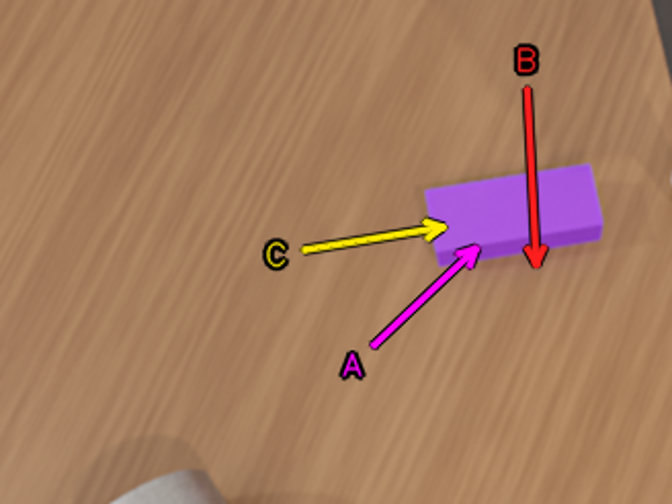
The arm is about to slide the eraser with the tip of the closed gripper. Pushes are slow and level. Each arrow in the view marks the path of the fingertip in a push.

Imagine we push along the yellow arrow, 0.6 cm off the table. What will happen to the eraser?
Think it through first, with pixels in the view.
The push goes from (304, 249) to (442, 227).
In the view, it goes mostly right.
The center of mass is at (514, 215).
The push's line passes through the center of mass.
Pushing right, through the center of mass, slides it with almost no turn.
Answer: It slides along with almost no turn.
